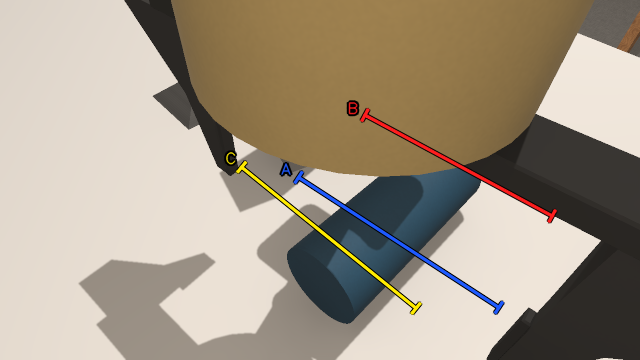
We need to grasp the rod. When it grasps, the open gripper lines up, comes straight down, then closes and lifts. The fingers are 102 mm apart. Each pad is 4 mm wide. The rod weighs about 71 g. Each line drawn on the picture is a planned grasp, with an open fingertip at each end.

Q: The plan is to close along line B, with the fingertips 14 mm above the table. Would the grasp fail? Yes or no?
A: Yes
